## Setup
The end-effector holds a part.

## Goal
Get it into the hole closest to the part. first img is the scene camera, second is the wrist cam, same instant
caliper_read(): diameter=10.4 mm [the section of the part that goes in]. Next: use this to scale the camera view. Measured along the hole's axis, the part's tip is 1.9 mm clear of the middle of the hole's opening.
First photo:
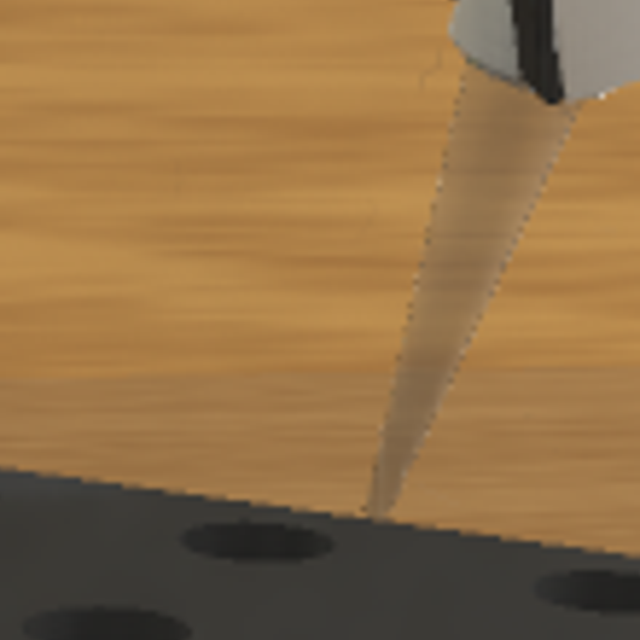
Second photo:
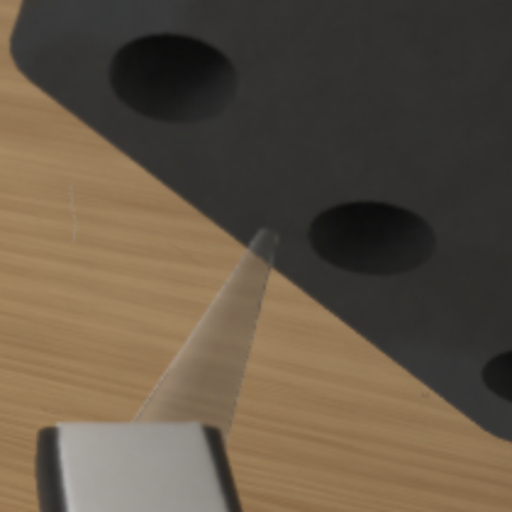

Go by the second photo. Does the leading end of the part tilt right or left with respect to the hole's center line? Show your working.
Leading end at (268, 235)
30 mm back along its center line: (192, 408)
If it were straight, that would be at (235, 468)
The difference has a component of 46.6 px left
At about 10.54 px/mm, that's 46.6 / 10.54 = 4.4 mm
Its tail end leans asin(4.4 / 30) = 8° that way, so its leading end points right
So: Right

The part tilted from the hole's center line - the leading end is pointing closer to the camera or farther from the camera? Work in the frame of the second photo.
Farther

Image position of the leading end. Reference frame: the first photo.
(375, 514)

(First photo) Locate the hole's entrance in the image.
(256, 541)

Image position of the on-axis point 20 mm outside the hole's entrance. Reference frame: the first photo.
(265, 311)

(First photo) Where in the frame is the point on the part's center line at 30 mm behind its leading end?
(483, 200)

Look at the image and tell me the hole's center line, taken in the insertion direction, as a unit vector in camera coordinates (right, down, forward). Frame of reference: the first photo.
[-0.05, 0.94, 0.32]

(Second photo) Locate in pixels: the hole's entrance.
(370, 239)

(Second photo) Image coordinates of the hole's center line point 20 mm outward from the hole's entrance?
(358, 391)

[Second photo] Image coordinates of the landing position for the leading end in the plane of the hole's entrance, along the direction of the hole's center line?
(270, 222)

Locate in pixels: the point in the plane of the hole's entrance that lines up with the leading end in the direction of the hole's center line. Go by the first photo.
(374, 535)
